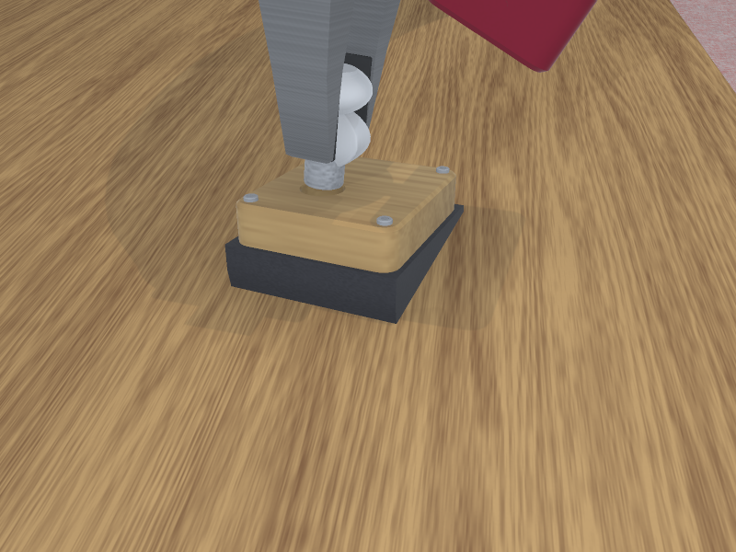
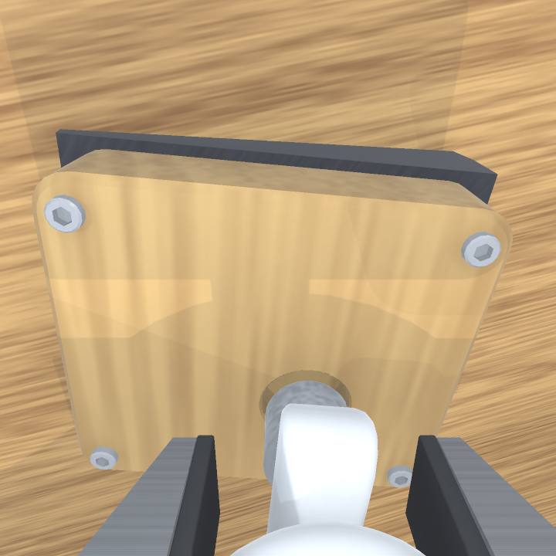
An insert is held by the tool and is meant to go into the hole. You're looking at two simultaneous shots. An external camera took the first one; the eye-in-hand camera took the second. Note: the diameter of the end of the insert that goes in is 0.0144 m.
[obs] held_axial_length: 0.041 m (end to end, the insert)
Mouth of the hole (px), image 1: [322, 188]
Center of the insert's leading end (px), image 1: [323, 182]
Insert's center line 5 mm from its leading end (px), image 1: [324, 169]
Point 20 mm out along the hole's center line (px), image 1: [321, 134]
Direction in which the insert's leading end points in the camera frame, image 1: [-0.09, 0.87, 0.48]
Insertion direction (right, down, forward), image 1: [-0.01, 0.89, 0.45]
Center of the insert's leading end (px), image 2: [306, 412]
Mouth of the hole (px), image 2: [305, 405]
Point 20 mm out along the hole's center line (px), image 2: [313, 513]
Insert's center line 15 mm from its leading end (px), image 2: [312, 484]
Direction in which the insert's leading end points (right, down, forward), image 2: [0.00, -0.40, 0.92]
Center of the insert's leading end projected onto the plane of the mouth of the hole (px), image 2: [305, 403]
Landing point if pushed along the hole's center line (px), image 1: [323, 188]
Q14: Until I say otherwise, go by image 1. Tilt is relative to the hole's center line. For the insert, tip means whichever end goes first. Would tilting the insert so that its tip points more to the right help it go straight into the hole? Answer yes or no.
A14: yes
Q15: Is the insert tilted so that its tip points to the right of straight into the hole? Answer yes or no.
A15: no
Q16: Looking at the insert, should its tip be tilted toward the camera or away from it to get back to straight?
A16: toward
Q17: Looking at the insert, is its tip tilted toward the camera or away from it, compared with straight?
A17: away
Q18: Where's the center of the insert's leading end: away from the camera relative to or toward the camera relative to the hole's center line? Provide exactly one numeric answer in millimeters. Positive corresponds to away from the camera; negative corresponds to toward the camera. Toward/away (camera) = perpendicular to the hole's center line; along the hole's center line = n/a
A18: -0.3
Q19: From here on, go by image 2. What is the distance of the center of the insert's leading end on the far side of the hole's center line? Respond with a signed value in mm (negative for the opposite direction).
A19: -0.5
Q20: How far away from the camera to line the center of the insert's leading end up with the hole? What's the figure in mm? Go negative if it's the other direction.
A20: 0.5
